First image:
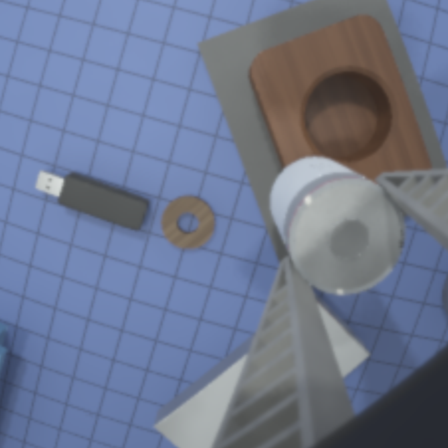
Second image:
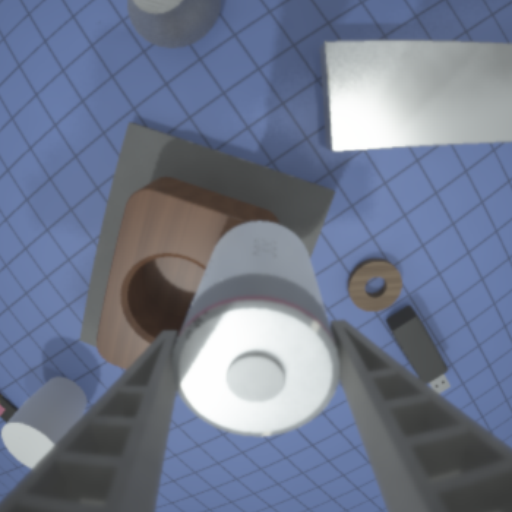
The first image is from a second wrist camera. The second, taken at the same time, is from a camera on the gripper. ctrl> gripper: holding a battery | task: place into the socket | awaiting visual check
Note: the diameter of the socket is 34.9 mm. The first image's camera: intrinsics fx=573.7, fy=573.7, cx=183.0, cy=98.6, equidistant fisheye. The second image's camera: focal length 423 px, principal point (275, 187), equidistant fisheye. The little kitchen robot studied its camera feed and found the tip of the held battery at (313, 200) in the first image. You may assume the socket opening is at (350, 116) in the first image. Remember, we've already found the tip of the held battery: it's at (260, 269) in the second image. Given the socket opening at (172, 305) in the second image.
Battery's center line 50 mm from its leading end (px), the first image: (340, 229)
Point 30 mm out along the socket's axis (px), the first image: (369, 117)
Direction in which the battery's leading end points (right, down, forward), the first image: [0.07, 0.01, 1.00]
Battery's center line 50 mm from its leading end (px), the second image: (256, 348)
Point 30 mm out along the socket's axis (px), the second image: (151, 349)
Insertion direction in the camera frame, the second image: [-0.02, -0.17, 0.98]
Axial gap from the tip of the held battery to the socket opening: 3 mm
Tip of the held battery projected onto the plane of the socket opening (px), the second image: (260, 266)
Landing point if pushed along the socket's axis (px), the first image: (312, 199)
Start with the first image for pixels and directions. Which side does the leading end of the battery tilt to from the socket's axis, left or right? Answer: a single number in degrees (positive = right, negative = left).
-0.7
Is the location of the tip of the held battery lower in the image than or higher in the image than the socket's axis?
Lower
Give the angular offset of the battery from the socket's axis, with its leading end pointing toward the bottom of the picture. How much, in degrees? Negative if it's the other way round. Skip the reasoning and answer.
-0.8
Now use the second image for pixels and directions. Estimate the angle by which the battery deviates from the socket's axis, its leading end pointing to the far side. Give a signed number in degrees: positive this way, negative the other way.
1.0
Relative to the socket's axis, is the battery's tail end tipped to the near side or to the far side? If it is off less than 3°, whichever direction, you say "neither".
neither
